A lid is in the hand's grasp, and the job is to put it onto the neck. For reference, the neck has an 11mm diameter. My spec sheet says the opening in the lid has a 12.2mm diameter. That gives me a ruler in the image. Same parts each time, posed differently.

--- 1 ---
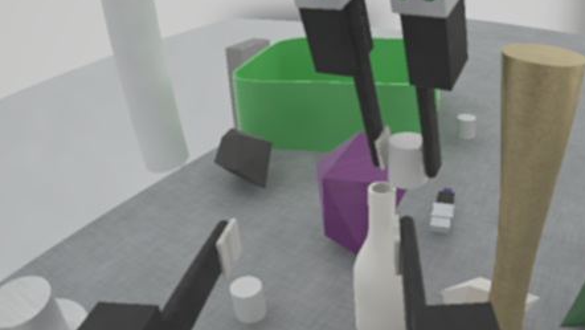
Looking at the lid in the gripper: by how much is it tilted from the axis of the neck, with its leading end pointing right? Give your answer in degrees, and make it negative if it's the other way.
0
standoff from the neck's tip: 1.3 mm

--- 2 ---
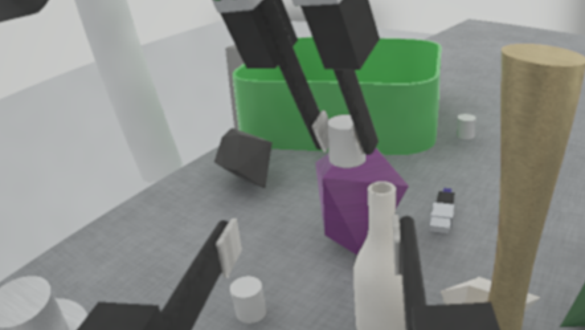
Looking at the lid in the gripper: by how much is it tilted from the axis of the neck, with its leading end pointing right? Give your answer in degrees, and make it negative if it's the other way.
-1
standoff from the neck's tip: 2.9 mm

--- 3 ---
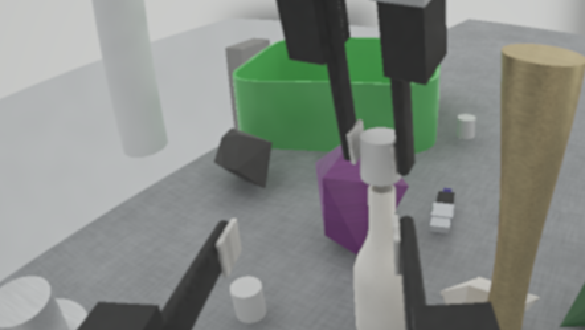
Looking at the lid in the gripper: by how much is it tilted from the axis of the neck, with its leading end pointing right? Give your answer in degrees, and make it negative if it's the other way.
0
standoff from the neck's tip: 5.5 mm

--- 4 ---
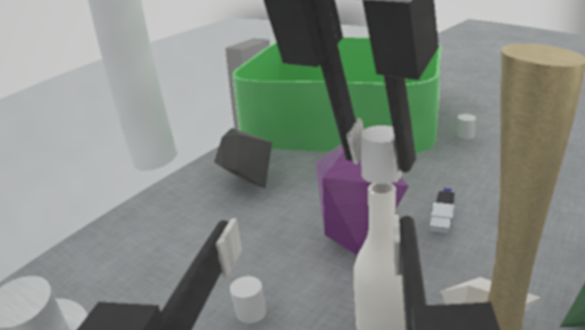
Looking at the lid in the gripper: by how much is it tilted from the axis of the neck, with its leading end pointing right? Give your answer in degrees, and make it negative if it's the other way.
0
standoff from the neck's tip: 6.3 mm

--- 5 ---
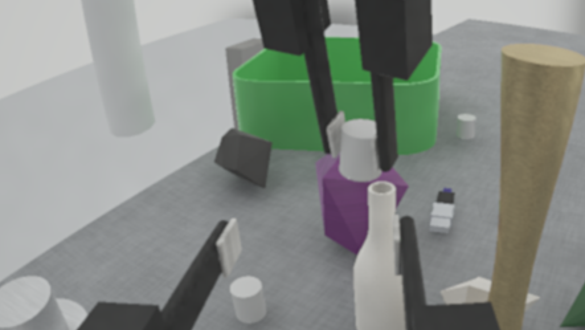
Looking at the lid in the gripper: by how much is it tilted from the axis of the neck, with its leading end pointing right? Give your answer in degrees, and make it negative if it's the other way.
-5
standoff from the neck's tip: 12.2 mm

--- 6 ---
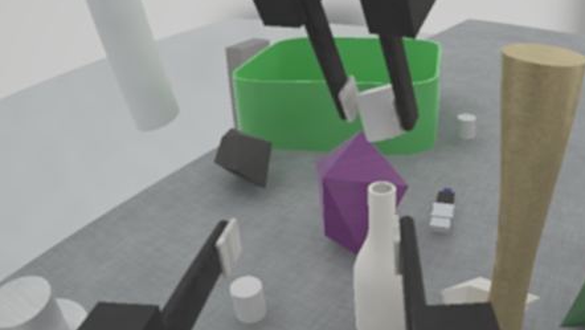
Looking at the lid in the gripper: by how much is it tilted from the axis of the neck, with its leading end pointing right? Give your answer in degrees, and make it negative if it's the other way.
15
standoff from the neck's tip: 25.6 mm

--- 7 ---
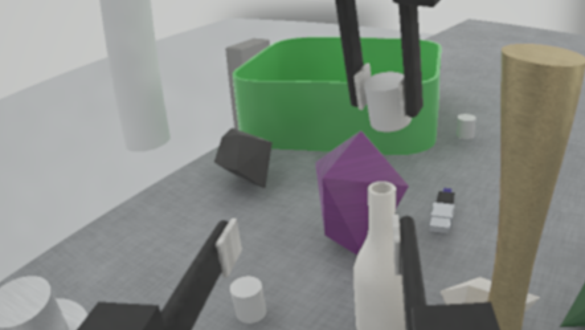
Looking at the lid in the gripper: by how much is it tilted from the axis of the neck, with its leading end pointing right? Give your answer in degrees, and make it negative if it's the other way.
8
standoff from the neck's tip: 26.5 mm

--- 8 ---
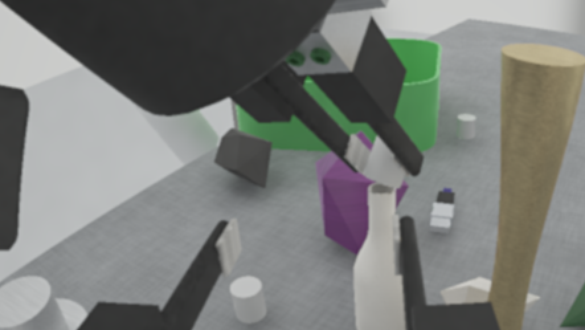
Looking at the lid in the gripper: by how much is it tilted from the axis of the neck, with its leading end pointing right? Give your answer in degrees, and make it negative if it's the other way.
-21
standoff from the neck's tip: 3.7 mm
